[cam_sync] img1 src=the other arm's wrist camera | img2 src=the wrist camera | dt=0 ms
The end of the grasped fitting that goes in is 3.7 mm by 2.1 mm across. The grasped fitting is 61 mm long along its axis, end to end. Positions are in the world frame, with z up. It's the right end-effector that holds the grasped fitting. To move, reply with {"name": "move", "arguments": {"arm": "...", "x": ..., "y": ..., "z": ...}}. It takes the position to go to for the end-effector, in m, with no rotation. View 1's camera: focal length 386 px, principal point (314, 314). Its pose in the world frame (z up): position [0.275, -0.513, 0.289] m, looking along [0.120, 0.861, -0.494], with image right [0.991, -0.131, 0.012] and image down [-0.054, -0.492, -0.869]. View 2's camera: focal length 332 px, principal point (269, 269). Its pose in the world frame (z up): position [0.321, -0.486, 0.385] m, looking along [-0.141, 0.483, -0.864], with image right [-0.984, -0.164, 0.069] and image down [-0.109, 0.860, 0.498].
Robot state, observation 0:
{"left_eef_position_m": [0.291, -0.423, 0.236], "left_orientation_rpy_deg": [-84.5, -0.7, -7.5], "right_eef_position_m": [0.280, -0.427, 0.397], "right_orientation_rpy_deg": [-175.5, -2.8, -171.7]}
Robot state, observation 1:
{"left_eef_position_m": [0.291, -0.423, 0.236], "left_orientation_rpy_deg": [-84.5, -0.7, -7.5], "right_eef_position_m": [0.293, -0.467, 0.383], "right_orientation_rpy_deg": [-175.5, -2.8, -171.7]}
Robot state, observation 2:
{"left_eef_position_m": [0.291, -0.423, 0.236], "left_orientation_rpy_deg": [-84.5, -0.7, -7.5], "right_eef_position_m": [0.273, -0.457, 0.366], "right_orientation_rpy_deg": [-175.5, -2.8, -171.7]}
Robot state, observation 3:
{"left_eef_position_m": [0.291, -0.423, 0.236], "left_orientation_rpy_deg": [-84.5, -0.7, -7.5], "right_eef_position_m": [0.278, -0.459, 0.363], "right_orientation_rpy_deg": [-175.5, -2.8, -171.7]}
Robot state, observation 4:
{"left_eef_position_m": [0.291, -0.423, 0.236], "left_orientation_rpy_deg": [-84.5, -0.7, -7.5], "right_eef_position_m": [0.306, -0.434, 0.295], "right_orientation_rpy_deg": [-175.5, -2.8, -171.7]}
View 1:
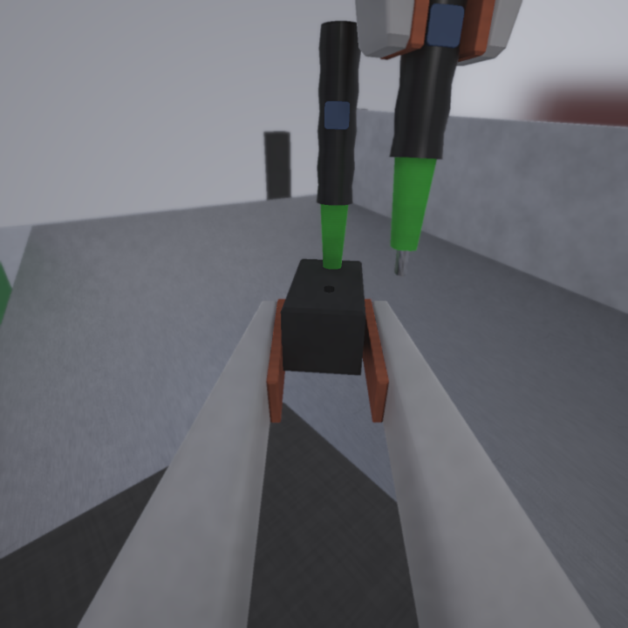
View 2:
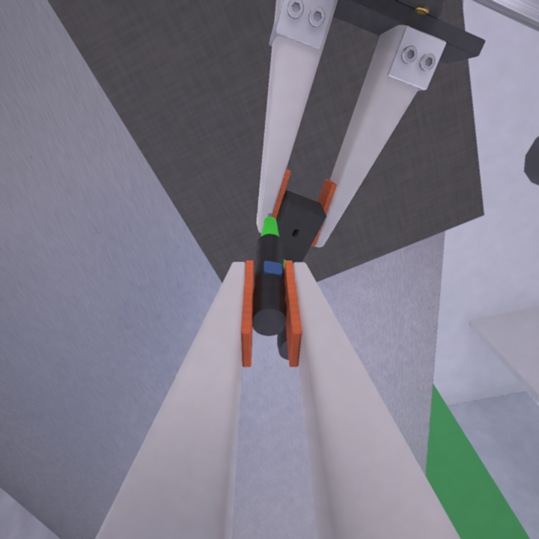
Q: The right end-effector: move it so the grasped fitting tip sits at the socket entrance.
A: {"name": "move", "arguments": {"arm": "right", "x": 0.292, "y": -0.425, "z": 0.288}}
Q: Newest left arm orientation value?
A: [-84.5, -0.7, -7.5]
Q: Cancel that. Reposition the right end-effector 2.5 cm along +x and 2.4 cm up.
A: {"name": "move", "arguments": {"arm": "right", "x": 0.331, "y": -0.434, "z": 0.319}}
